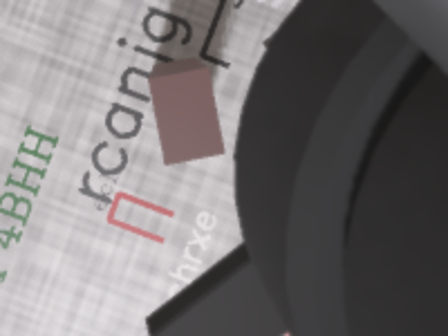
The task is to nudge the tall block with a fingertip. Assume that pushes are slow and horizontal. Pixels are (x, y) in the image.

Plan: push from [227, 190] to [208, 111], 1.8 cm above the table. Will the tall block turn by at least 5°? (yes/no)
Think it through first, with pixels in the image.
In the image, it goes mostly up.
The center of mass is at [182, 100]. Projected to the push's height, it's at [180, 93].
The push's line passes right of the center of mass.
Pushing up, right of the center of mass, turns it counterclockwise.
Answer: yes
